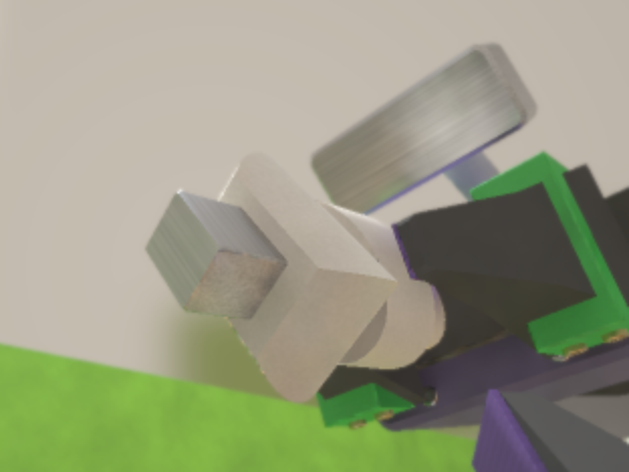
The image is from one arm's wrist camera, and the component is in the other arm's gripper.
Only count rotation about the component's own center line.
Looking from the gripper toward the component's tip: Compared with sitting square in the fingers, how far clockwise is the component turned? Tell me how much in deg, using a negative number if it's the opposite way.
27
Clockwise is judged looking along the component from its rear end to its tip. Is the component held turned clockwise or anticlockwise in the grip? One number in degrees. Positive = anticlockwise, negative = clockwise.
-27
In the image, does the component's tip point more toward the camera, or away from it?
Toward
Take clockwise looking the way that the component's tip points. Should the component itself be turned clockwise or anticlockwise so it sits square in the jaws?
Anticlockwise
